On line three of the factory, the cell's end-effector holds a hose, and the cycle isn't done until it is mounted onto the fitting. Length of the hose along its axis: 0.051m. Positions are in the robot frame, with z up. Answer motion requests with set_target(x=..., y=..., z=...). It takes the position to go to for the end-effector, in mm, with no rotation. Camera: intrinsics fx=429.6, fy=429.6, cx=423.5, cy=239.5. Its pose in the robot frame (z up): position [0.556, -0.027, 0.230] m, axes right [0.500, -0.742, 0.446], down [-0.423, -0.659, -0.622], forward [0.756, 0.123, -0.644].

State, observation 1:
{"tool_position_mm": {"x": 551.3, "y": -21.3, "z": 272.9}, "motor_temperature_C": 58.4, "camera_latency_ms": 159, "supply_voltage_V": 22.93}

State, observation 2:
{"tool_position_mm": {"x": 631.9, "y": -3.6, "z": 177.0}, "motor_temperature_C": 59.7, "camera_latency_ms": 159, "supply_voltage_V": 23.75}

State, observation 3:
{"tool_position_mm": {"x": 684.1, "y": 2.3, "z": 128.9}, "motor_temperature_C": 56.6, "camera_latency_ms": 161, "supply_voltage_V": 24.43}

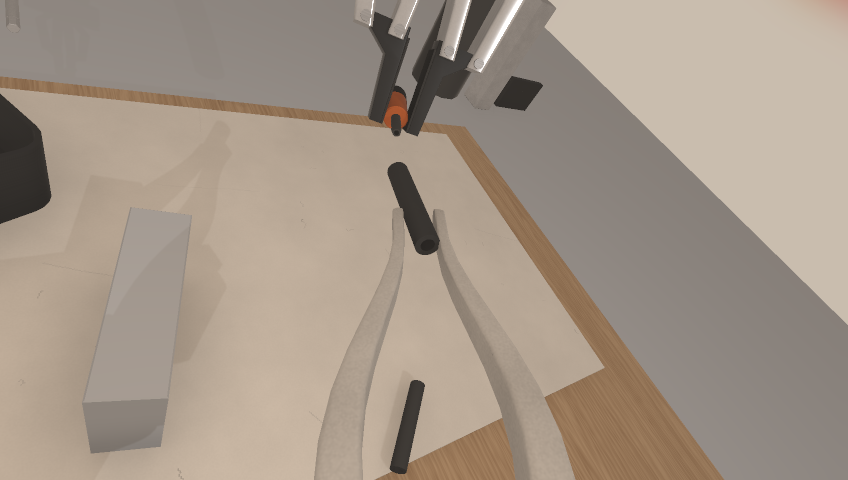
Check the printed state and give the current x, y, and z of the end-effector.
{"x": 684.1, "y": 2.3, "z": 128.9}
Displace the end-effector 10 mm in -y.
set_target(x=684.1, y=-7.7, z=128.9)
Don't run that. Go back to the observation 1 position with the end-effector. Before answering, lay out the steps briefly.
Now at {"x": 684.1, "y": 2.3, "z": 128.9}
Move by {"x": -132.8, "y": -23.6, "z": 144.0}
x: 684.1 - 132.8 = 551.3
y: 2.3 - 23.6 = -21.3
z: 128.9 + 144.0 = 272.9
Answer: set_target(x=551.3, y=-21.3, z=272.9)
